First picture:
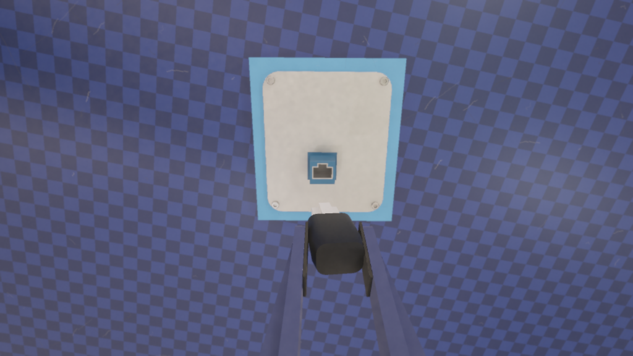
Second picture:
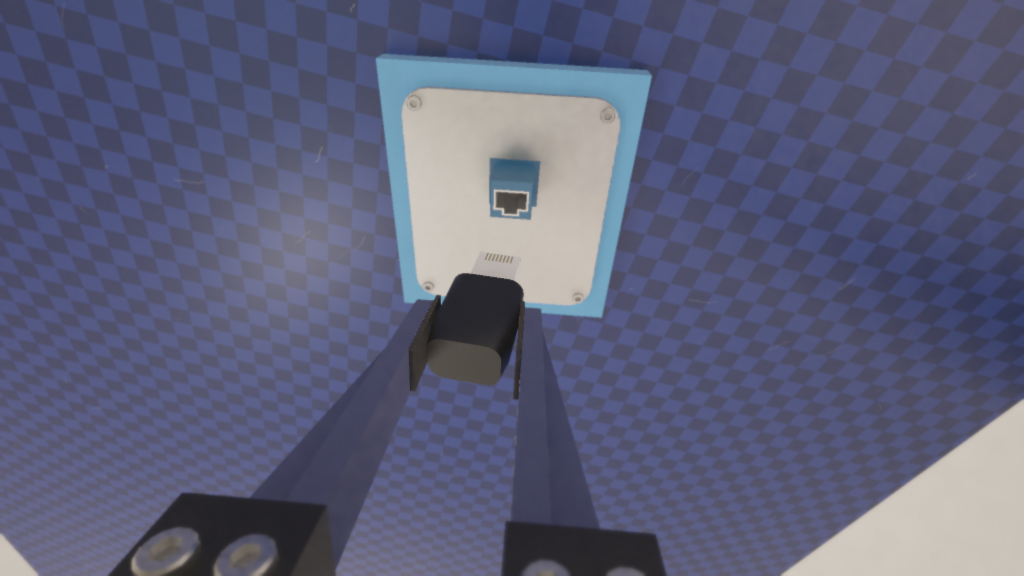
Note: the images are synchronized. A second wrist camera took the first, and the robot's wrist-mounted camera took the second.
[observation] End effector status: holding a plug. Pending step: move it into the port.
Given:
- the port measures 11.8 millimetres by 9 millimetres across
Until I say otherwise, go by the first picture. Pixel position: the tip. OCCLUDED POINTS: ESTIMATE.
(323, 213)

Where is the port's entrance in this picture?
(322, 172)

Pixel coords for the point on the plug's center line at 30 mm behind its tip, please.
(335, 245)

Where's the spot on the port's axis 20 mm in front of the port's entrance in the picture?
(323, 182)

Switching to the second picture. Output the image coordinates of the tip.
(500, 263)

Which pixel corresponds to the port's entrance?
(511, 200)

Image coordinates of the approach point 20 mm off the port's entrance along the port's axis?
(507, 226)

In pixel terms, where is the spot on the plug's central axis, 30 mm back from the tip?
(474, 334)

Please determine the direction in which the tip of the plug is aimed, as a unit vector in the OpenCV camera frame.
[0.18, -0.59, 0.79]

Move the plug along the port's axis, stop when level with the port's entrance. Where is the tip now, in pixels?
(512, 188)

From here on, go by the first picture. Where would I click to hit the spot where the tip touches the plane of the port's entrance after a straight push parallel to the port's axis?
(322, 180)

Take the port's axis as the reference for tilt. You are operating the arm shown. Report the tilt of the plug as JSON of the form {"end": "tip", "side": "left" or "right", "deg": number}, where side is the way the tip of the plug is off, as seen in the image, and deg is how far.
{"end": "tip", "side": "left", "deg": 7}

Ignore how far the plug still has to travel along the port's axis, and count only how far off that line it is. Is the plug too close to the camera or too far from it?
Too far

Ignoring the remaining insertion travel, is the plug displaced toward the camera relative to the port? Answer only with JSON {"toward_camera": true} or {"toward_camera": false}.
{"toward_camera": false}

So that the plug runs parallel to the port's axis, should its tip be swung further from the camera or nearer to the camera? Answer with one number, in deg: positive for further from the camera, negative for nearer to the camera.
-1

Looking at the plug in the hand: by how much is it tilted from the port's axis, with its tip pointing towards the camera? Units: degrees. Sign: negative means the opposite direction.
-1

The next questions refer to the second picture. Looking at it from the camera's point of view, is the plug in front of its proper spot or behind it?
front
